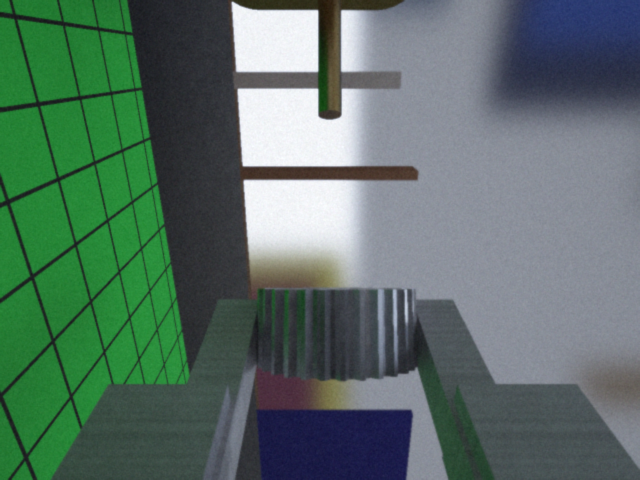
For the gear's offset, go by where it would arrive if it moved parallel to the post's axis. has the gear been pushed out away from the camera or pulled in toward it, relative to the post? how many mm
pushed out away from the camera, 2.2 mm
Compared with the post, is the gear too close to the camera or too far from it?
Too far
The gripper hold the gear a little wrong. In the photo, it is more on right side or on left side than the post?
Right side
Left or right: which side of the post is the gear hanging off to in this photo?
right
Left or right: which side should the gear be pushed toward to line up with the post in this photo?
left
